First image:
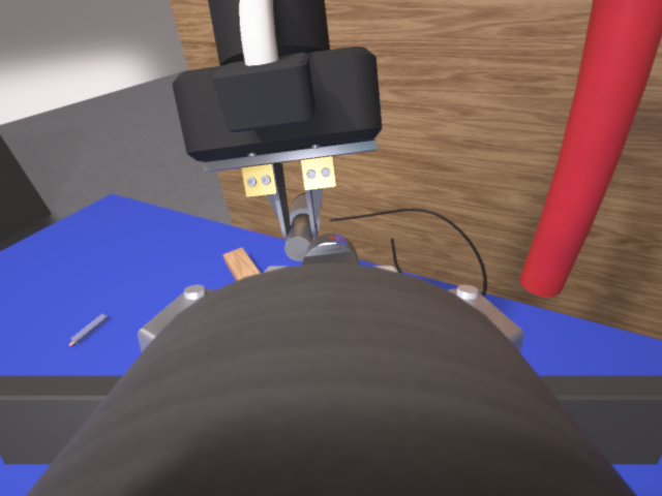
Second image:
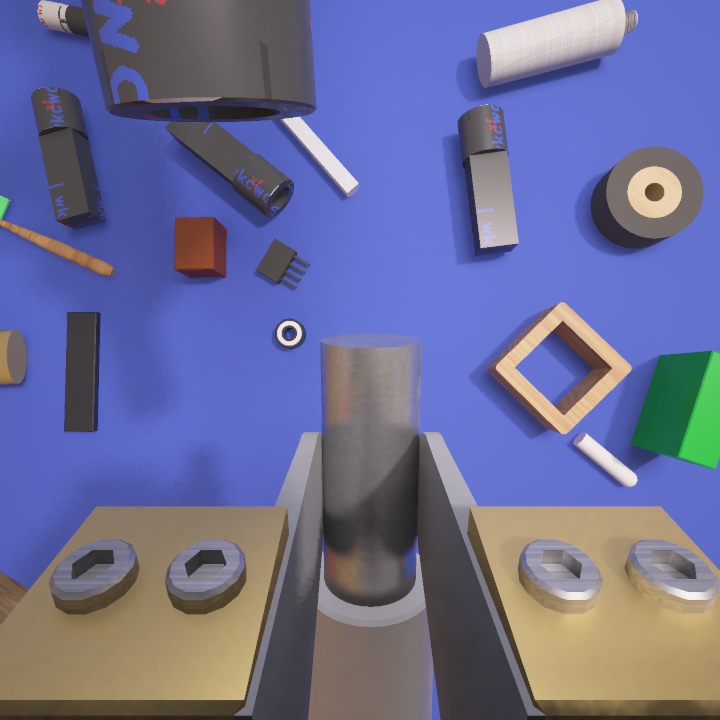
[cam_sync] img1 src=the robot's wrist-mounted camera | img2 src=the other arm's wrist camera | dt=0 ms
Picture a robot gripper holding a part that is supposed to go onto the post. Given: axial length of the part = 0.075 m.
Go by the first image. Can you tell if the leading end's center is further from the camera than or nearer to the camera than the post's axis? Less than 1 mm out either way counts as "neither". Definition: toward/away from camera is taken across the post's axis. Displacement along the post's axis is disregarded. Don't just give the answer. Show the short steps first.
The first image: leading end at [330, 258], post at [298, 249]
The second image: leading end at [217, 113], post at [370, 339]
Let g be the gap along the axis, d the offset away from the first image's camera, and s the offset to the right in the first image
s ≈ 17.4 mm
In the first image it looks 1.4 mm out along the axis: 0.43 g + 0.9 d - 0.09 s = 1.4
In the second image it looks 28.4 mm out along the axis: 0.99 g + 0.14 d + 0.03 s = 28.4
Solving: g = 29.7 mm, d = -10.9 mm
Final answer: Nearer
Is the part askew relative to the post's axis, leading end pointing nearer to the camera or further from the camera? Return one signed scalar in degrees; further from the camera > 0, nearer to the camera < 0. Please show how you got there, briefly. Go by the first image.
Leading end at [330, 258]
10 mm back along its center line: [330, 264]
If it were straight, that would be at [330, 268]
The difference has a component of 4.5 px nearer to the camera
At about 1.96 px/mm, that's 4.5 / 1.96 = 2.3 mm
Its rear end leans asin(2.3 / 10) = 13° that way, so its leading end points further from the camera
Final answer: 13
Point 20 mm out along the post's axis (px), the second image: [371, 202]
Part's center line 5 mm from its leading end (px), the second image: [210, 66]
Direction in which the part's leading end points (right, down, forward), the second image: [0.03, 0.91, 0.40]
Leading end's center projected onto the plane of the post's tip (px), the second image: [229, 346]
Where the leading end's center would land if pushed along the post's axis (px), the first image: [331, 234]
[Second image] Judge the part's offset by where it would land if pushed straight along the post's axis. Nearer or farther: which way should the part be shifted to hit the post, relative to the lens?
Farther
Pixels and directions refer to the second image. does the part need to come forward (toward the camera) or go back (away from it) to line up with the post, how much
back, 3.9 mm
